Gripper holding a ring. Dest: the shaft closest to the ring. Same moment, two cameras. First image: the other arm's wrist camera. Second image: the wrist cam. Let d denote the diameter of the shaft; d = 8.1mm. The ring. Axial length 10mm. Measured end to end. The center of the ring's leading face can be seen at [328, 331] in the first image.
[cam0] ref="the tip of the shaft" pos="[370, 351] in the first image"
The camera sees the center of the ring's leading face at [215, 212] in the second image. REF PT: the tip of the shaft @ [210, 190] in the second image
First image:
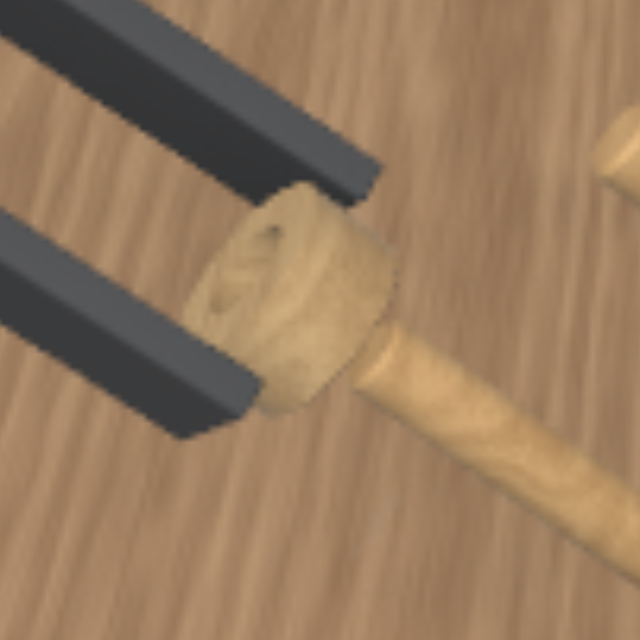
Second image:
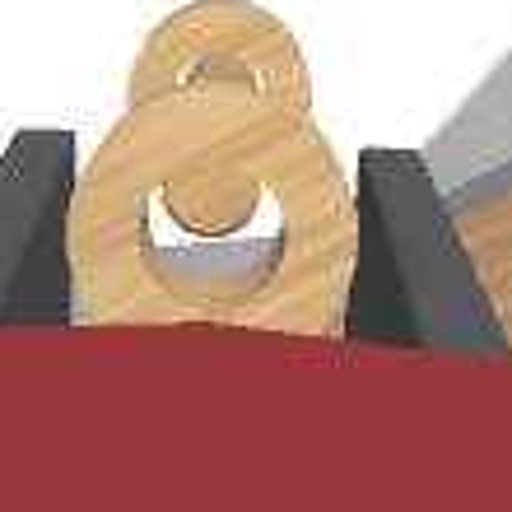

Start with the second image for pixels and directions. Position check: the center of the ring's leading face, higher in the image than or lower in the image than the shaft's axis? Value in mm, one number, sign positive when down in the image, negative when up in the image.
0.8
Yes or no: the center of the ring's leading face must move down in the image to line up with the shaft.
no
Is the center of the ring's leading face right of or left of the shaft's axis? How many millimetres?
0.4 mm right
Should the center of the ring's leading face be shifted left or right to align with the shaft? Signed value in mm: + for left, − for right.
0.4
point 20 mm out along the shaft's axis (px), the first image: [204, 235]
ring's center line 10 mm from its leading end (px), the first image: [248, 272]
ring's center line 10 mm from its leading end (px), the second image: [212, 235]
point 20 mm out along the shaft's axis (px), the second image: [204, 252]
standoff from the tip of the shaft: 4.4 mm
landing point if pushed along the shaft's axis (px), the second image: [215, 199]
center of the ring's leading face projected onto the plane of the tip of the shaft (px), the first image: [364, 356]
